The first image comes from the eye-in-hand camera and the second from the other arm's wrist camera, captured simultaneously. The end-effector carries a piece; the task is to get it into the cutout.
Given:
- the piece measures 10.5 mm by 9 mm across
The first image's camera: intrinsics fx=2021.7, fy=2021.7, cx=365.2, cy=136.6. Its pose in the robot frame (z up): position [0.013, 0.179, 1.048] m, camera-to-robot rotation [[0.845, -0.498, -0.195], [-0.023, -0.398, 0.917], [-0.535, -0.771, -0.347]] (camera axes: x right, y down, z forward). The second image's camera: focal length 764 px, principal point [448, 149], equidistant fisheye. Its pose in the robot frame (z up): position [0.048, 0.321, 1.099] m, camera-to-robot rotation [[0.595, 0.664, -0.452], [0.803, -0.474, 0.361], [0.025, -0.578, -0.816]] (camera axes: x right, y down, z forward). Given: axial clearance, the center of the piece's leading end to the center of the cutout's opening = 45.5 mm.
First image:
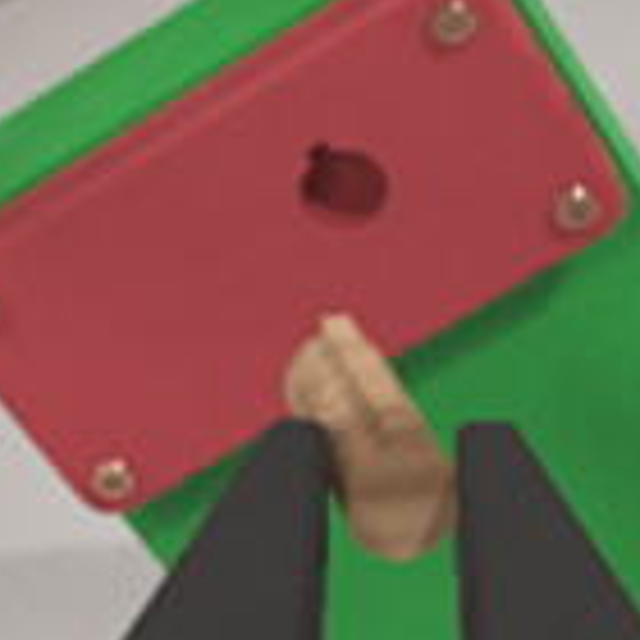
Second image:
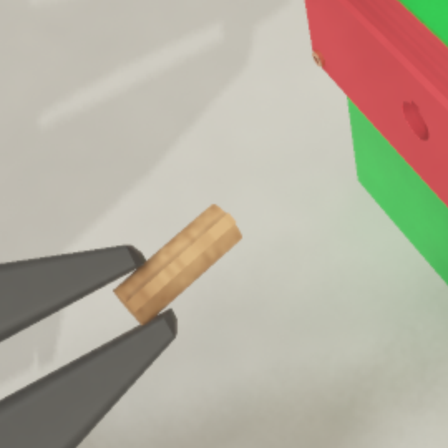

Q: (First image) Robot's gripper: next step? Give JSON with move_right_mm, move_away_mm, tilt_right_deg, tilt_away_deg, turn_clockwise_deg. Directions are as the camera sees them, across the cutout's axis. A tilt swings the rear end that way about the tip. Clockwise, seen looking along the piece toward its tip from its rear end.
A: {"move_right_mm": 2.2, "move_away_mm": 2.5, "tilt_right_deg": -10, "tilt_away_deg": 8, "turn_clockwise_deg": -32}
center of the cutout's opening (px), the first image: [343, 191]
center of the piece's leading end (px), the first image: [336, 381]
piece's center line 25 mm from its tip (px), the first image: [401, 498]
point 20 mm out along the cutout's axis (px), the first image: [351, 274]
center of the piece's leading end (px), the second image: [226, 221]
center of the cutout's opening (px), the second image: [415, 121]
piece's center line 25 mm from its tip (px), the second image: [131, 305]
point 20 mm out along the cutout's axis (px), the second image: [337, 168]
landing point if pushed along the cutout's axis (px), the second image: [412, 109]
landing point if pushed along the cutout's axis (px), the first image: [321, 172]
